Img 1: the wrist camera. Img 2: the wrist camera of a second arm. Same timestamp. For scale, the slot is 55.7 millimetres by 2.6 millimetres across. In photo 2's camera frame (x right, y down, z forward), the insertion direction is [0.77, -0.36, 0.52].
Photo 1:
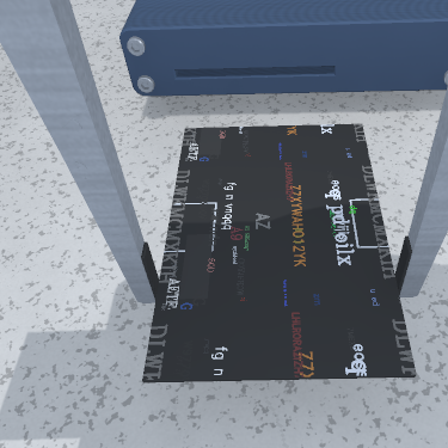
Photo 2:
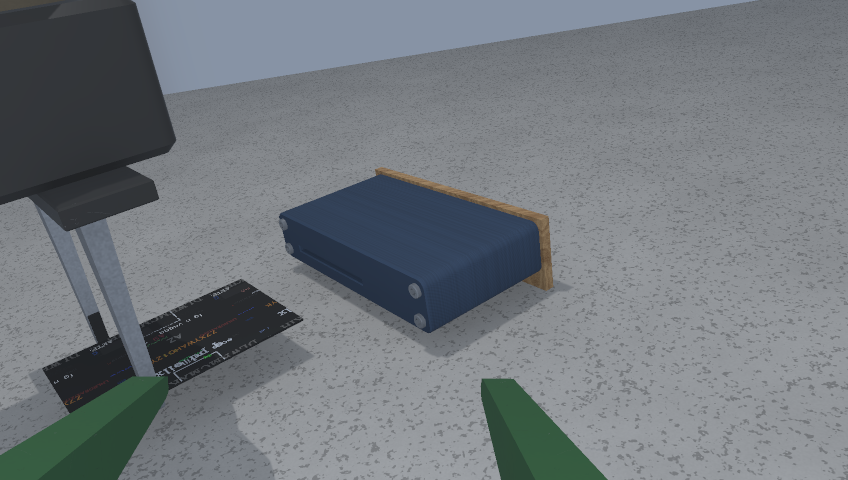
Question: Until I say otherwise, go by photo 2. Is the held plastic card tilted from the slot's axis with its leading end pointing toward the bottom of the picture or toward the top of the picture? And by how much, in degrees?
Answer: 1° up
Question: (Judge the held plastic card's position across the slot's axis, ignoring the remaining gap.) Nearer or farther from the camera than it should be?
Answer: nearer
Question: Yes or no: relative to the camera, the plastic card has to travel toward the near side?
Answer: No
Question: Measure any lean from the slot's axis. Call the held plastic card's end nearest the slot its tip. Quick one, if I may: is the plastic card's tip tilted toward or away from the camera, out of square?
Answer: Away
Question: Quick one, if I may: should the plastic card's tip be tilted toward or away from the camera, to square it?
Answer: Toward
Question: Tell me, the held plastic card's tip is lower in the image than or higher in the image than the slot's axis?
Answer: lower
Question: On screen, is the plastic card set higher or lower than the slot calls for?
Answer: lower
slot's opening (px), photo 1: (254, 72)
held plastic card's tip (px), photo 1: (273, 126)
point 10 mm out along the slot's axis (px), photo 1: (252, 87)
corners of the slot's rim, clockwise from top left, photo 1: (174, 71), (334, 67), (333, 74), (176, 78)
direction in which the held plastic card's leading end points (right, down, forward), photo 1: [-0.01, -0.78, 0.62]
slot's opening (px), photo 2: (328, 264)
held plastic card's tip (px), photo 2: (270, 297)
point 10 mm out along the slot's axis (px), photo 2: (310, 272)
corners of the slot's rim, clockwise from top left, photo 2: (299, 246), (361, 279), (362, 284), (300, 250)
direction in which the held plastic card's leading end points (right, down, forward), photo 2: [0.75, -0.37, 0.55]
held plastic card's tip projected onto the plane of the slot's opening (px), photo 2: (337, 267)
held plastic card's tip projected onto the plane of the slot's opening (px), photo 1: (276, 69)
